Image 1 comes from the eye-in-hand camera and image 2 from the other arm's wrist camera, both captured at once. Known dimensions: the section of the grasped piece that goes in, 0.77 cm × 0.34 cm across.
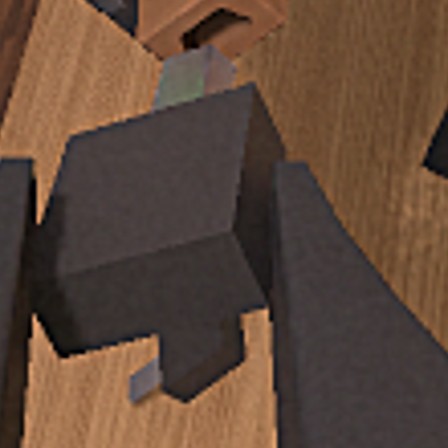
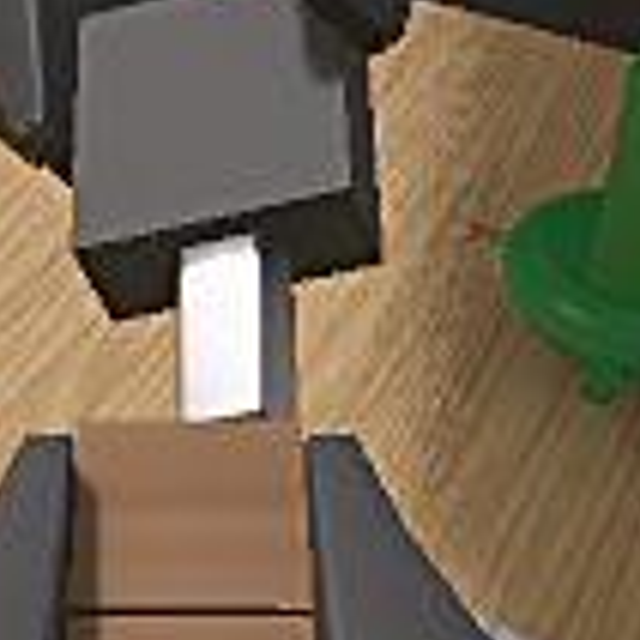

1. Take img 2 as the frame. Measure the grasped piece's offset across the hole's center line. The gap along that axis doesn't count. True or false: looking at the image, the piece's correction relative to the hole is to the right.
False

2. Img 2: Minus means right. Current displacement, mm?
-2.3 mm

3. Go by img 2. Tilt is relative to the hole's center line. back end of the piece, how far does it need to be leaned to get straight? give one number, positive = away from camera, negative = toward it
+10°

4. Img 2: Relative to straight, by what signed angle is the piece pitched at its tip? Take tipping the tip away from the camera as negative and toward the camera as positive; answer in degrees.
-10°

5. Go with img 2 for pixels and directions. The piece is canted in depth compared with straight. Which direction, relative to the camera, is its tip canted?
Away from the camera
